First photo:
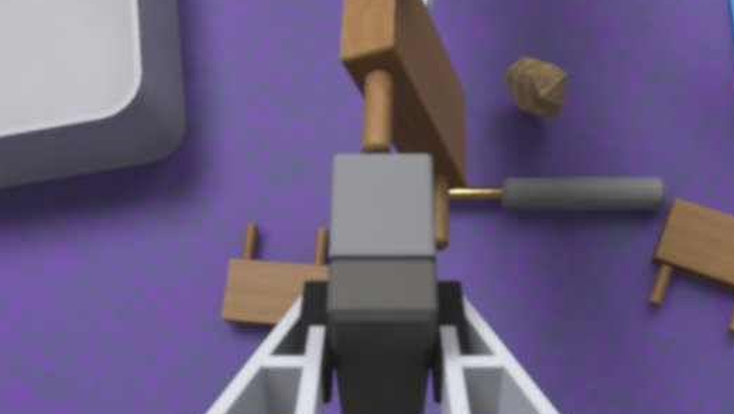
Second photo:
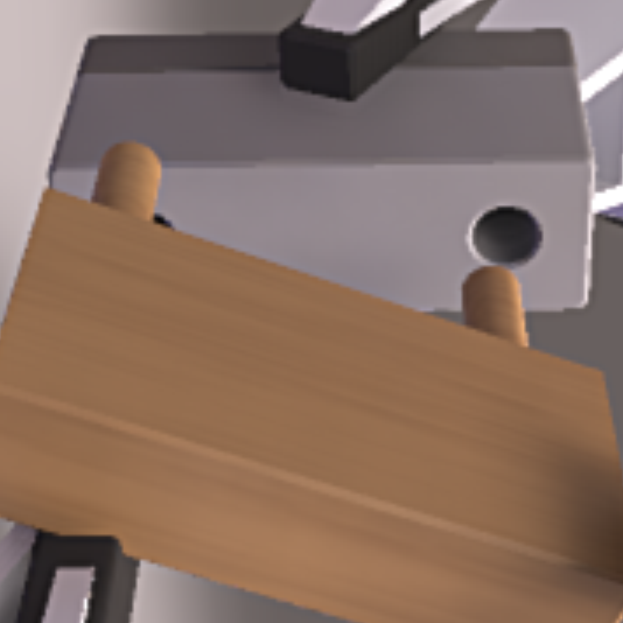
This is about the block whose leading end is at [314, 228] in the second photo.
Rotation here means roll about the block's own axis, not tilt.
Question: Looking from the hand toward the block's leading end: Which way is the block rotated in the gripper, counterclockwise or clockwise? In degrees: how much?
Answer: clockwise, 22°

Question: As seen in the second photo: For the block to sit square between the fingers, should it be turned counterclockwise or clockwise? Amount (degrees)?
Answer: counterclockwise, 22°

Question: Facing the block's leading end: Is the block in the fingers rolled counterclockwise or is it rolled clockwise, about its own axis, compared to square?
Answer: counterclockwise

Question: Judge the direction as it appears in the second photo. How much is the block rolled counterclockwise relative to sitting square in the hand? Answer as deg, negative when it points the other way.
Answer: -22

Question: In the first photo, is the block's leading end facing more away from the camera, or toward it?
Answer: toward
